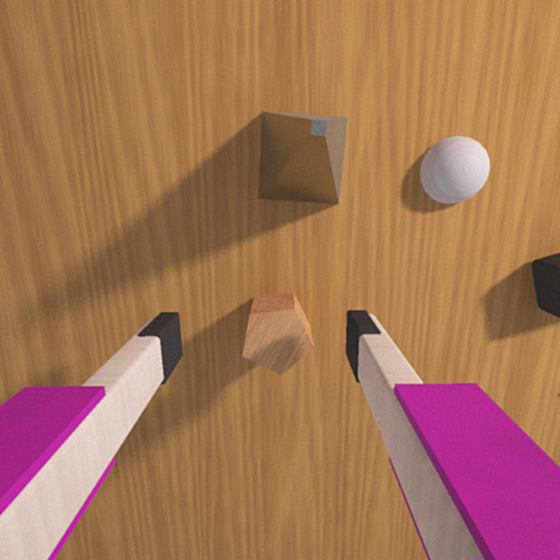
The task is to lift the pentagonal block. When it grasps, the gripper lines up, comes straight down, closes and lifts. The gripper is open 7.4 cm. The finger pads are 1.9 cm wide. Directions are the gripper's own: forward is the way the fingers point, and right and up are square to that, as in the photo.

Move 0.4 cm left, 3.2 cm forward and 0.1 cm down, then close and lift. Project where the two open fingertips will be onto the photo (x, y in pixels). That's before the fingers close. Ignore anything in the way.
(190, 313) and (327, 311)

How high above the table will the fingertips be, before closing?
2.0 cm

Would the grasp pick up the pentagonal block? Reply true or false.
true

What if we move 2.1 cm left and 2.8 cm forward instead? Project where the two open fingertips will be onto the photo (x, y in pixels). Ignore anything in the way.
(156, 314) and (297, 312)

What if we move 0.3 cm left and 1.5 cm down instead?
(177, 365) and (338, 363)

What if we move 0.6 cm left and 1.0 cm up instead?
(166, 314) and (332, 312)

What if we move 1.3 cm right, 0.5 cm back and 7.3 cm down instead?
(217, 478) and (370, 478)

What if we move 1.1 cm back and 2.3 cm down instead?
(178, 393) and (348, 392)

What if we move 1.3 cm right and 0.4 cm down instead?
(210, 341) and (374, 339)

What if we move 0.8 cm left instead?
(164, 334) and (328, 332)
